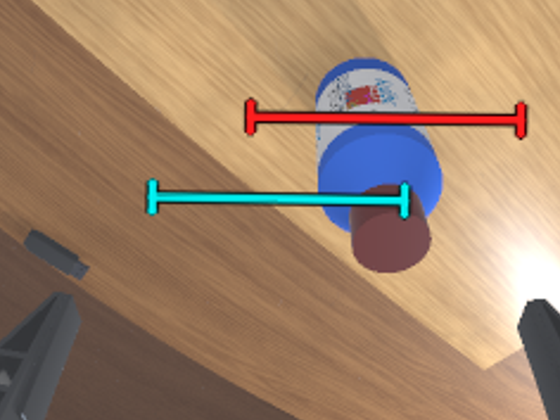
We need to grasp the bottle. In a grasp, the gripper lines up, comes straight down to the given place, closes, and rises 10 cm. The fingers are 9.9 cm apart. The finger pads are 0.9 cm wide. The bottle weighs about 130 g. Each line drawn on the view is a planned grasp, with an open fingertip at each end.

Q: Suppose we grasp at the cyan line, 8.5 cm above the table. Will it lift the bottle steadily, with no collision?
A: No.
